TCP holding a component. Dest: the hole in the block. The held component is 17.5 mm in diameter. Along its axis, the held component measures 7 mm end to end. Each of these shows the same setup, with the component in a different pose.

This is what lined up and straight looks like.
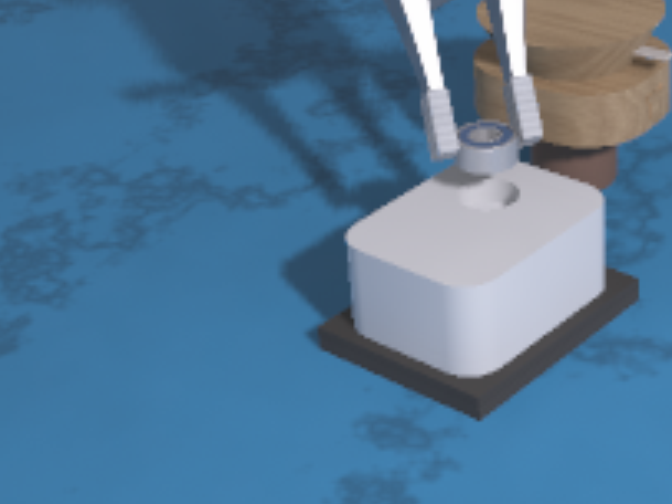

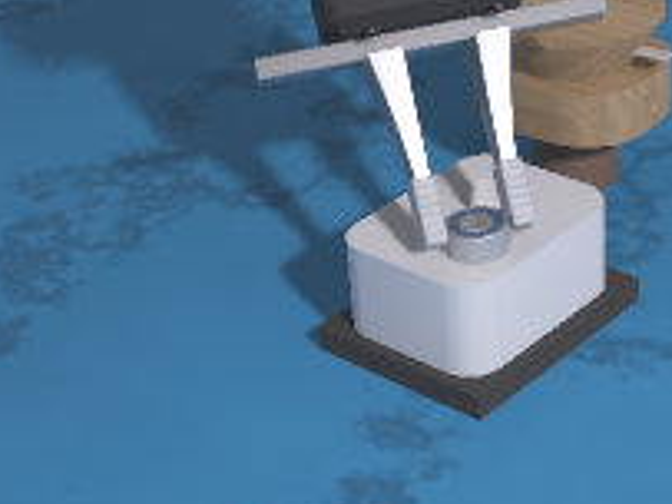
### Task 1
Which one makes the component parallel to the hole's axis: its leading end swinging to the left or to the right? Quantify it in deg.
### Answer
left, 2.6 deg
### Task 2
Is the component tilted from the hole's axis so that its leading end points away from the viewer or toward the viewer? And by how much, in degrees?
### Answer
away, 0.6 deg
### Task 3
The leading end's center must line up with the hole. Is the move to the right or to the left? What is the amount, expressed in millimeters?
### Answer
right, 3.4 mm
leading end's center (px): (478, 246)
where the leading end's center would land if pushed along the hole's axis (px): (478, 248)

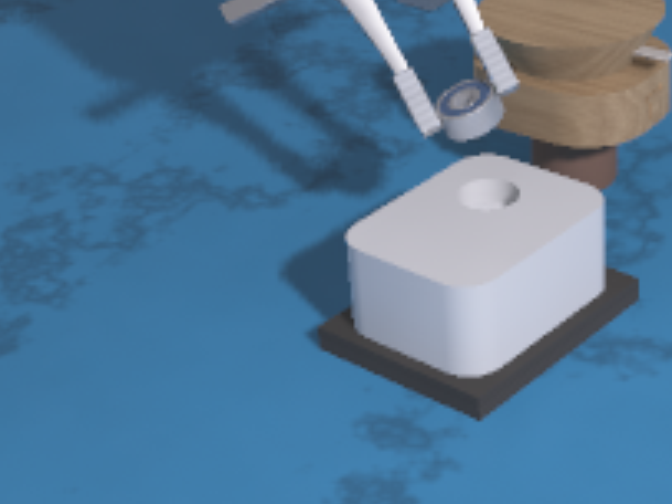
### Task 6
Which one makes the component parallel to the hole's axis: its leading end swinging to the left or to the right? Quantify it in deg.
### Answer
left, 19.7 deg
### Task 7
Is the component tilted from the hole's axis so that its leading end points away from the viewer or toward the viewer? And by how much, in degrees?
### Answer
away, 7.8 deg
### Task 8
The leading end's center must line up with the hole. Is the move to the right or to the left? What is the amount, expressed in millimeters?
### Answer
right, 2.8 mm
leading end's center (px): (474, 119)
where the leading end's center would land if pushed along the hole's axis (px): (477, 186)

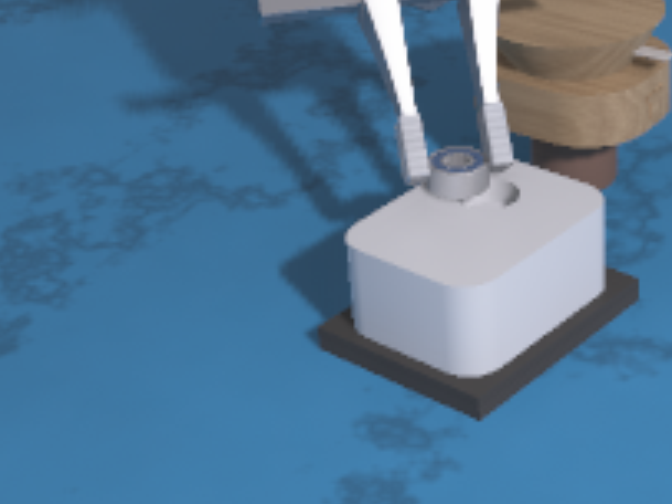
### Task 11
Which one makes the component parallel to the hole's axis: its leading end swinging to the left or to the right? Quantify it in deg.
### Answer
right, 1.7 deg
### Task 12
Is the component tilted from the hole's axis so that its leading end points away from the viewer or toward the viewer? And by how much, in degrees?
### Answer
toward, 1.6 deg
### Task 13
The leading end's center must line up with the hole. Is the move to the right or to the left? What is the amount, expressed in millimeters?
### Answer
right, 8.2 mm
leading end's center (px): (458, 184)
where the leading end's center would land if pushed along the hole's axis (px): (458, 187)

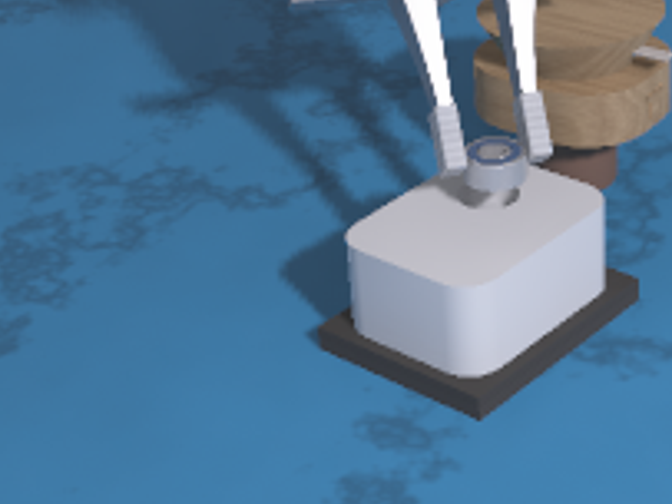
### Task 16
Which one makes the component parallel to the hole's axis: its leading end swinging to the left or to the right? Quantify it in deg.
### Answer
0.0 deg
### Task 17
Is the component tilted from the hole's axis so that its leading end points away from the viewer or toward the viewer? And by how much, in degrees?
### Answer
0.0 deg
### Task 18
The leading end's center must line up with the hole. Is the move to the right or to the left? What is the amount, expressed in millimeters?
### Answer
left, 2.2 mm
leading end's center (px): (495, 175)
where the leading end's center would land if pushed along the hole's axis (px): (496, 206)

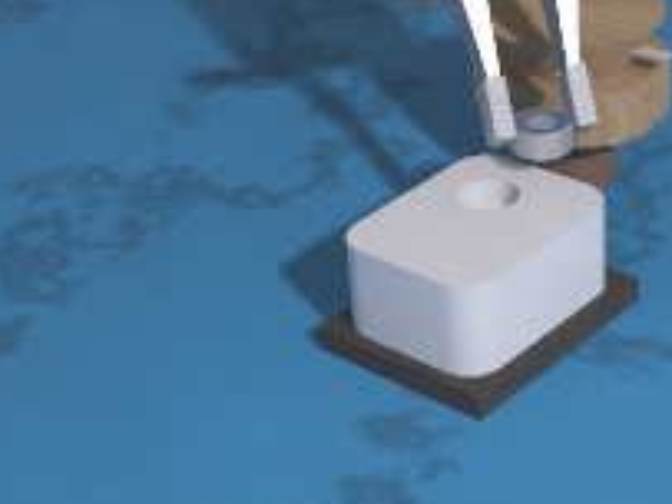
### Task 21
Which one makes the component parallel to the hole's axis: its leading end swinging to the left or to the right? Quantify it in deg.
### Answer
0.0 deg
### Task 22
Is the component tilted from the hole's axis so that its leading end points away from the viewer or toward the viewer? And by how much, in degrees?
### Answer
0.0 deg
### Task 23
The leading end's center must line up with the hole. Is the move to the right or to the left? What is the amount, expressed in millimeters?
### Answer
left, 15.4 mm
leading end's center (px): (541, 145)
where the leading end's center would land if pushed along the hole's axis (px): (542, 170)

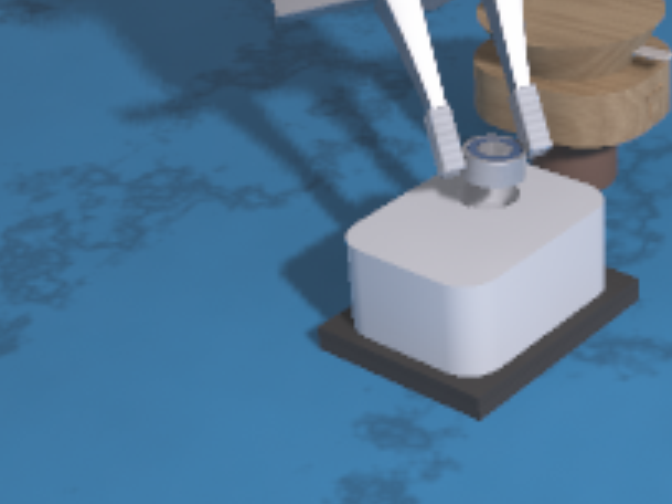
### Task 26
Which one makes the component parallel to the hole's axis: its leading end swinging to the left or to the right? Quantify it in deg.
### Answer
right, 5.1 deg
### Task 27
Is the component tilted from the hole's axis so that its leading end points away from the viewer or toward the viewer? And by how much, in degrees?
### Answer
toward, 1.7 deg
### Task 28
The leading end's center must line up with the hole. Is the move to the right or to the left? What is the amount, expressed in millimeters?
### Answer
left, 1.6 mm
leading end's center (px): (493, 173)
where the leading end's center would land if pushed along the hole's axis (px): (495, 210)

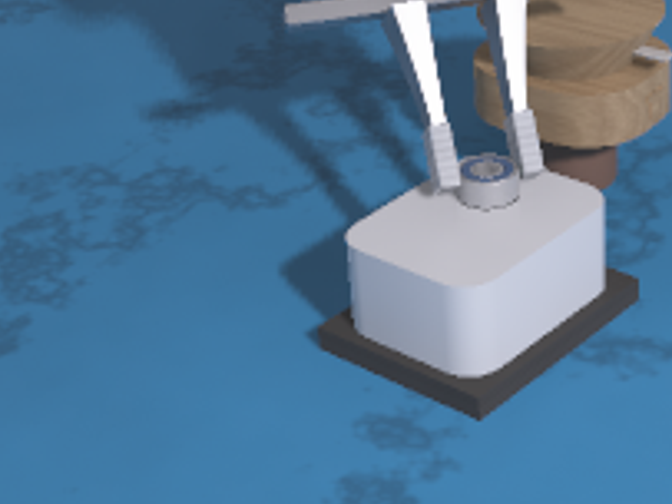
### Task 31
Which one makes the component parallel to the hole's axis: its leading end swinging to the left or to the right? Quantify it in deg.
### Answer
right, 0.1 deg
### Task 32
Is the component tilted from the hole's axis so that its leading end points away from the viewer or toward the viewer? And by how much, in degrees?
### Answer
toward, 0.2 deg
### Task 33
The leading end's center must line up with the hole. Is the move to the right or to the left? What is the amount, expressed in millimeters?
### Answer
0.0 mm
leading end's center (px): (488, 192)
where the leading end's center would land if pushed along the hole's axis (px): (488, 194)
